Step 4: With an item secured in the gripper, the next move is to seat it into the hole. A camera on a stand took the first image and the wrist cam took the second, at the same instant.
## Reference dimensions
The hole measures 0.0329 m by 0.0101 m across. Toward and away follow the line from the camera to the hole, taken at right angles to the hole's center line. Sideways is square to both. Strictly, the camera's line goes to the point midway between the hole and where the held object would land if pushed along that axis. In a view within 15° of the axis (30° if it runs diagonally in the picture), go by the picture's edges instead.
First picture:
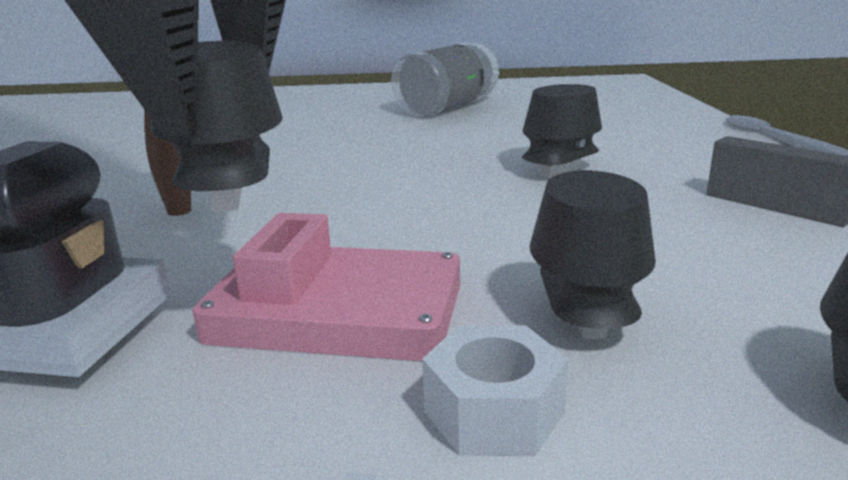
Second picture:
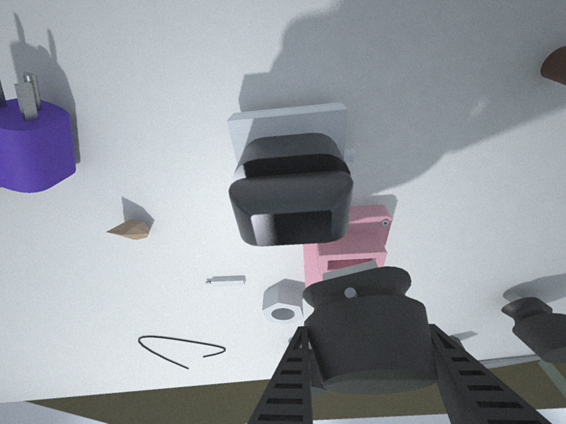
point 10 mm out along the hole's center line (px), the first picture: (280, 210)
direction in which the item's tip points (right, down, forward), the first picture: [0.00, 0.90, 0.43]

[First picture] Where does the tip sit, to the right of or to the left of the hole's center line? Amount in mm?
18.1 mm left

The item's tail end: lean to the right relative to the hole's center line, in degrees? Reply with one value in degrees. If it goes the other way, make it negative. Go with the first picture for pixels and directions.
1
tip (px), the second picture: (349, 270)

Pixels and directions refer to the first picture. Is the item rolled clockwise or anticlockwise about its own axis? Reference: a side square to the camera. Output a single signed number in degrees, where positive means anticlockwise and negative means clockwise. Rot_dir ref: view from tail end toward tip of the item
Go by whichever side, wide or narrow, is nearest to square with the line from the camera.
-7

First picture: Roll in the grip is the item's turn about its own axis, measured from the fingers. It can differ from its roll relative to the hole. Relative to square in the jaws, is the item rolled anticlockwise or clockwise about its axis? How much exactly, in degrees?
20° anticlockwise
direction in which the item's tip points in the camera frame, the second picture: [0.03, -0.63, 0.77]
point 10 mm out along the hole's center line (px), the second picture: (355, 276)
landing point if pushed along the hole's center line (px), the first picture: (236, 239)
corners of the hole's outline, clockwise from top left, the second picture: (328, 261), (376, 258), (374, 267), (327, 270)
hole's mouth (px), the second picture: (351, 264)

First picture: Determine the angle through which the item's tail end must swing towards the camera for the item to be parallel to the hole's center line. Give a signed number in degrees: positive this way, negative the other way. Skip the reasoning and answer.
-2
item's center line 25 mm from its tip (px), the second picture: (359, 312)
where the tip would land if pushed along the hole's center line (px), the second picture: (343, 248)
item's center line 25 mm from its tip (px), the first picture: (220, 132)
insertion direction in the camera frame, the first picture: [0.03, 0.92, 0.40]
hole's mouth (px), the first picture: (283, 233)

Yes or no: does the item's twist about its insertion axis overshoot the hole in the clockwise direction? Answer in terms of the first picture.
No
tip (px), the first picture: (229, 196)
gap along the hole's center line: 18.0 mm

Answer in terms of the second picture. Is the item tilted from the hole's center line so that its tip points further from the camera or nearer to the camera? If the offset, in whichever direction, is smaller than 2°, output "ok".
ok

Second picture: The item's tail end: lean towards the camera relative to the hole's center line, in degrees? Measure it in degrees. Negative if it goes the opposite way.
-2
